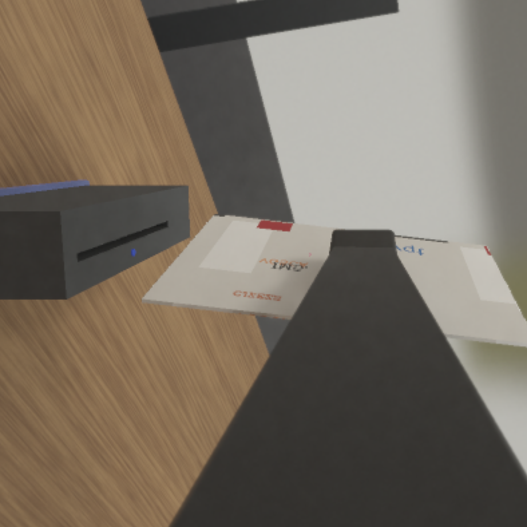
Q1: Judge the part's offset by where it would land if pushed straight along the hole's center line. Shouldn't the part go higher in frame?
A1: Yes
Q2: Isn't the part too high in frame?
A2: No
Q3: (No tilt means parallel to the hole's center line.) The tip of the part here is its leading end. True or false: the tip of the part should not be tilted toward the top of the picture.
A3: True
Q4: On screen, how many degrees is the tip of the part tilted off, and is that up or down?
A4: 6°, up
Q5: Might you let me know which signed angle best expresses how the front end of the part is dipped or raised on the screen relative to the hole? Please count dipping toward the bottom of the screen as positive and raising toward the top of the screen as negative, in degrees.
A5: -6°
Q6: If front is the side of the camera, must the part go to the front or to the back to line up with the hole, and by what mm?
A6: To the back, 7.5 mm.
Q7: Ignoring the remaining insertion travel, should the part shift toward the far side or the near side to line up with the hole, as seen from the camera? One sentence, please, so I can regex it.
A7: It should shift toward the far side.
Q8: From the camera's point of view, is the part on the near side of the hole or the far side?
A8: The near side.
